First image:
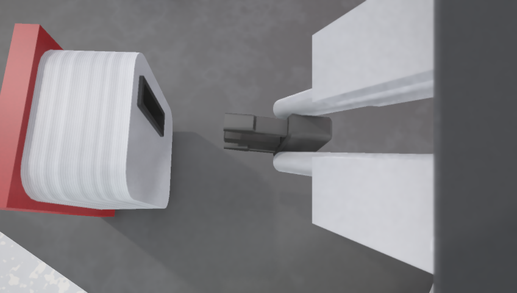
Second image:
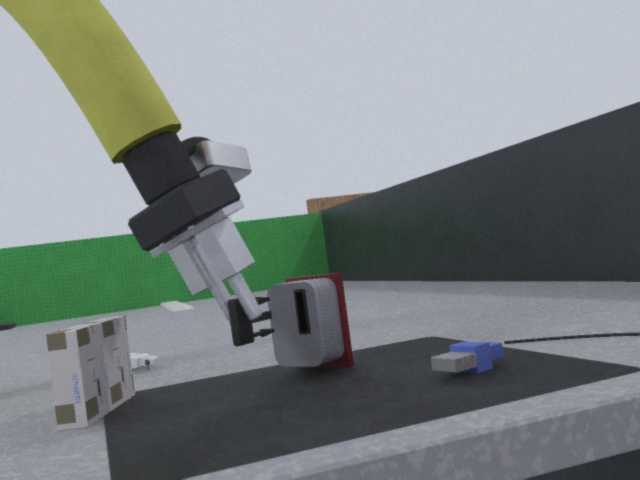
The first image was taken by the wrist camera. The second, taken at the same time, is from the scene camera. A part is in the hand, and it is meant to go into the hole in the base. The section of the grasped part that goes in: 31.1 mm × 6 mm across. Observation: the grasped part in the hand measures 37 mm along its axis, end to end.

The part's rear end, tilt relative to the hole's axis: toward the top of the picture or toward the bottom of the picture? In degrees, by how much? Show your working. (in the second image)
Leading end at (269, 314)
30 mm back along its center line: (240, 321)
If it were straight, that would be at (243, 320)
The difference has a component of 0.0 px toward the top of the picture
At about 1.34 px/mm, that's 0.0 / 1.34 = 0.0 mm
Its rear end leans asin(0.0 / 30) = 0° that way
=> 0 degrees

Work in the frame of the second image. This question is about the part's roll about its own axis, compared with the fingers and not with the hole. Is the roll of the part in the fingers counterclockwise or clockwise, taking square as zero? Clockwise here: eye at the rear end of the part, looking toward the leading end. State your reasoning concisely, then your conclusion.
Across its leading end, its midline runs from (267, 296) to (272, 332)
Square in the fingers, that would run from (264, 297) to (275, 331)
So it's rolled about 14° clockwise
=> Clockwise

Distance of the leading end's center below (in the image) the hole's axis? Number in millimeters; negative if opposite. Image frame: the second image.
-3.7

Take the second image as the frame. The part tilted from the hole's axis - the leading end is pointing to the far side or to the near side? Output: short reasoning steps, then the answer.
If it were straight, the part would be seen about 42° from end-on
It's seen about 48° from end-on
Its rear end leans 48 - 42 = 6° to the far side, so its leading end points to the near side
=> Near side

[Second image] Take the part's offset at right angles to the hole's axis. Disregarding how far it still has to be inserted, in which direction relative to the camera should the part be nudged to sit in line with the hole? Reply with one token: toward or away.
toward
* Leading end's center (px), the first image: (224, 132)
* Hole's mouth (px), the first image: (154, 110)
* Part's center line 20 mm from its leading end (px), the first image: (275, 137)
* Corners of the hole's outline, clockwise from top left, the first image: (144, 82), (163, 116), (163, 131), (142, 102)
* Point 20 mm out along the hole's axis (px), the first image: (205, 110)
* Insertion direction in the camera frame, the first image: [-1.00, 0.00, -0.09]
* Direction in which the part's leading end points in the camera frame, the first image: [-0.99, -0.09, -0.08]
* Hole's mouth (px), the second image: (301, 311)
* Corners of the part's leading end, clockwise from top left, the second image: (264, 297), (269, 296), (274, 332), (269, 332)
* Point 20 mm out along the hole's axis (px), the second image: (285, 315)
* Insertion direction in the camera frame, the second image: [0.60, -0.06, 0.80]
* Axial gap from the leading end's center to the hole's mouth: 27.4 mm
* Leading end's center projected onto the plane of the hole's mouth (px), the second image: (291, 309)
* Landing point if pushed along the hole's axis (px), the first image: (151, 132)
